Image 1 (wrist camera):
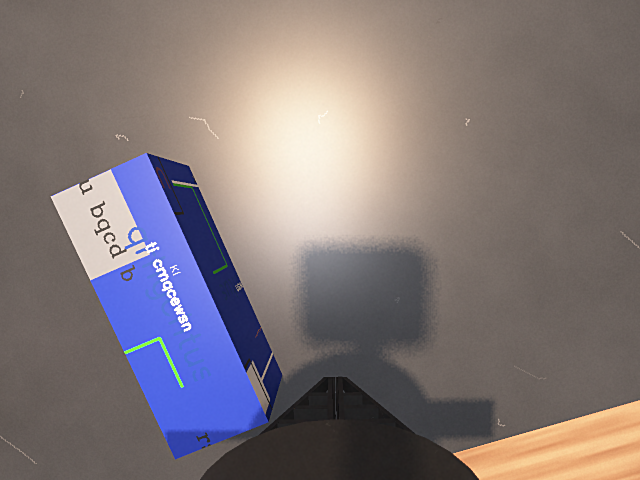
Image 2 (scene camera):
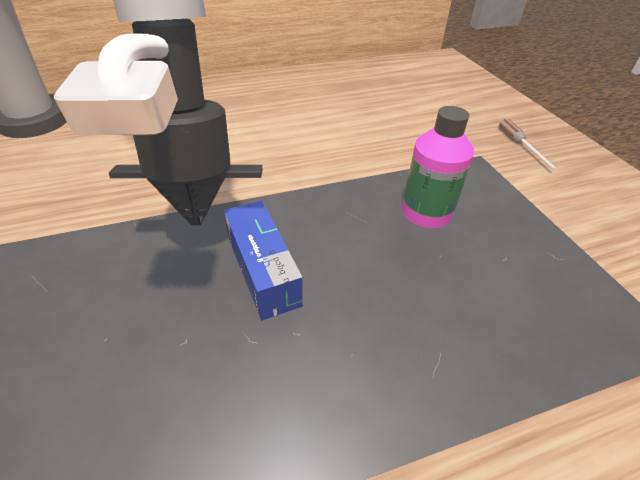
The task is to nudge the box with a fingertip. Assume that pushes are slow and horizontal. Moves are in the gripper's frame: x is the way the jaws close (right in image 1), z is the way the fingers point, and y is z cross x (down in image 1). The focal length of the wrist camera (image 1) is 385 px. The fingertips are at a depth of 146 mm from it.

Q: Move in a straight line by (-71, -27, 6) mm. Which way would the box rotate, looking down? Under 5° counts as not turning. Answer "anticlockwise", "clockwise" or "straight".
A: clockwise

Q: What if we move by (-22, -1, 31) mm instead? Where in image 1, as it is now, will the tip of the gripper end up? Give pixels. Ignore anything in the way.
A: (284, 338)

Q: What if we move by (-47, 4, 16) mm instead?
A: (223, 366)
